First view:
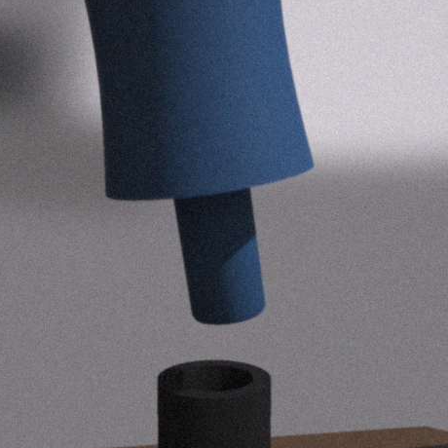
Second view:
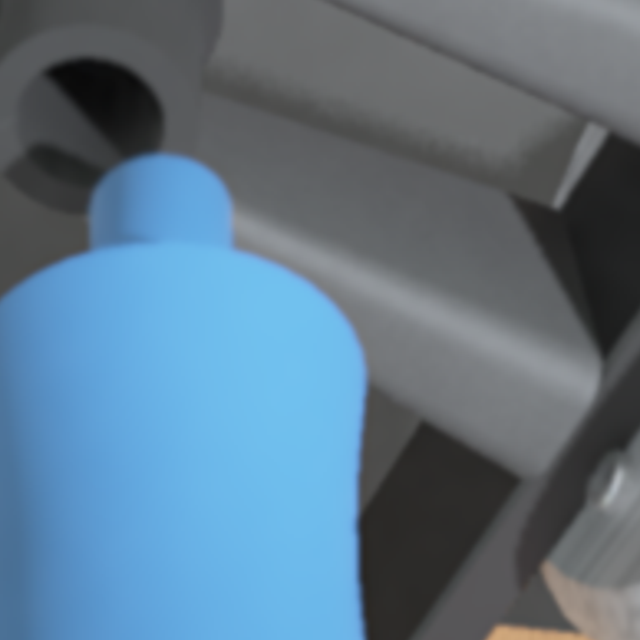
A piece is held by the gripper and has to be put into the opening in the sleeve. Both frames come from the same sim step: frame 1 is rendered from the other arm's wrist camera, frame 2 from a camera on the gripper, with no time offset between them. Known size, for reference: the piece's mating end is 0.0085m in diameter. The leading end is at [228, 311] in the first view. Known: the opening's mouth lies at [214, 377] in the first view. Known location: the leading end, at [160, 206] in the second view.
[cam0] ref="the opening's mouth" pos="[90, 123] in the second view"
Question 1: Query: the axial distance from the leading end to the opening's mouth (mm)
9.4 mm
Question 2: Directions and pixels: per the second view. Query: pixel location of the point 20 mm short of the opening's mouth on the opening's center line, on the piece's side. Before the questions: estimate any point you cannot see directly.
[70, 298]
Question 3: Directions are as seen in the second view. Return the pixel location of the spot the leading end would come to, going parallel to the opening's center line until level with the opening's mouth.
[165, 128]
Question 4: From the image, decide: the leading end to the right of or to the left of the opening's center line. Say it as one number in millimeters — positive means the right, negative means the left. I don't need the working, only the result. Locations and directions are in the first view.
1.7
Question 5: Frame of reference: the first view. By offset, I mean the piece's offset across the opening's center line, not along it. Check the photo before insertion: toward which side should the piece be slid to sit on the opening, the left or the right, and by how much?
The left, 1.7 mm
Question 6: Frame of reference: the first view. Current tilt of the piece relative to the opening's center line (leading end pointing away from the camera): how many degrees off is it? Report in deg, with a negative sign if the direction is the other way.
6
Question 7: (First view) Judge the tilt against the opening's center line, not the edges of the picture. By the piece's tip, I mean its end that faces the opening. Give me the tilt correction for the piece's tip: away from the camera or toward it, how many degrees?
Toward the camera, 6°
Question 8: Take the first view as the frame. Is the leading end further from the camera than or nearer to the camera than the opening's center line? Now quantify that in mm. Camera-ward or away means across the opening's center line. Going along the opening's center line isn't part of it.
Nearer, 4.5 mm
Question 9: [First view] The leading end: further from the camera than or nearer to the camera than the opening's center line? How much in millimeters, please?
Nearer, 4.5 mm
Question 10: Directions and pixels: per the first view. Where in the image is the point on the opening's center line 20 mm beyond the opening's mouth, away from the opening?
[214, 216]
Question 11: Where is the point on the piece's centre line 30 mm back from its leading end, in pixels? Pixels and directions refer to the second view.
[167, 593]
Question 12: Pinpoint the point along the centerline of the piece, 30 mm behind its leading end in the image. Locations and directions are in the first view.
[189, 40]
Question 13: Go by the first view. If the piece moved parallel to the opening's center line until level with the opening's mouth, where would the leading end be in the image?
[228, 390]
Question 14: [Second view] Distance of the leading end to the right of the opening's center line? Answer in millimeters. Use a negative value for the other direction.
4.8
